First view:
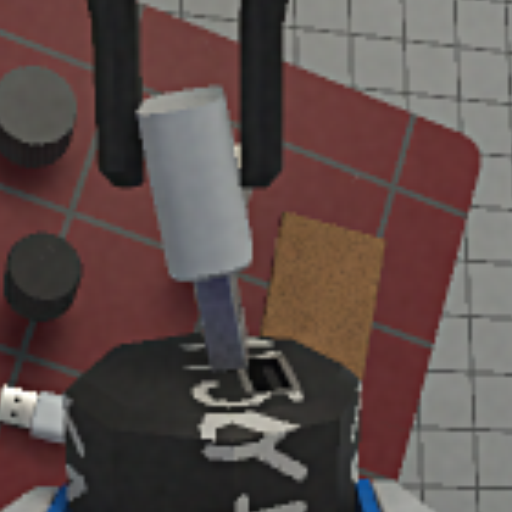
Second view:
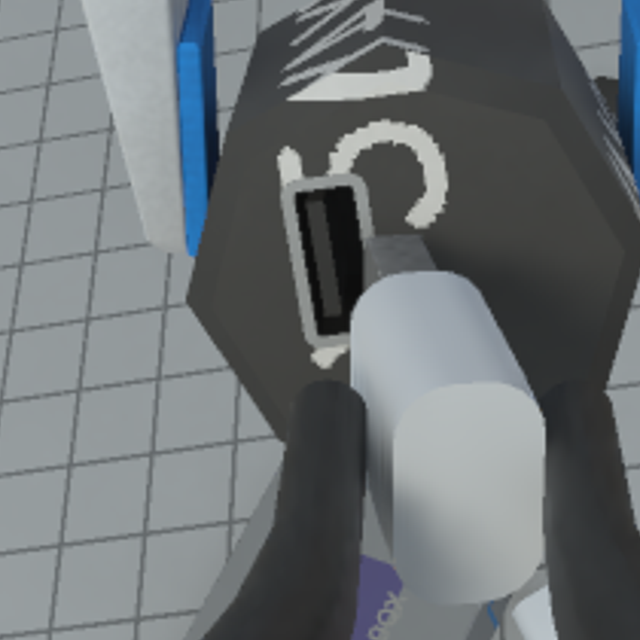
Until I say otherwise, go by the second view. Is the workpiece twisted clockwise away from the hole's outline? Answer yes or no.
Yes

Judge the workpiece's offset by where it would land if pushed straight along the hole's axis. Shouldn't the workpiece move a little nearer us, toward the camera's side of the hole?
Yes

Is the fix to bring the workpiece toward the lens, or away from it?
Toward the lens, 2.8 mm.

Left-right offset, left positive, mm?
-4.8 mm

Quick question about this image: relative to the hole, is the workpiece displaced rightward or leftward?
It's displaced rightward.

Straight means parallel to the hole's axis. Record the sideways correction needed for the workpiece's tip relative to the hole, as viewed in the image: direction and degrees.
Right, 10°

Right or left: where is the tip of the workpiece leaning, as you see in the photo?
left

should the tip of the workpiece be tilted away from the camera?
no

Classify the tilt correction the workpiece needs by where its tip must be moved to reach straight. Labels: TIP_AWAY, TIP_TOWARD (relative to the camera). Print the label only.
TIP_TOWARD

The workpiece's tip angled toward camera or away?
away
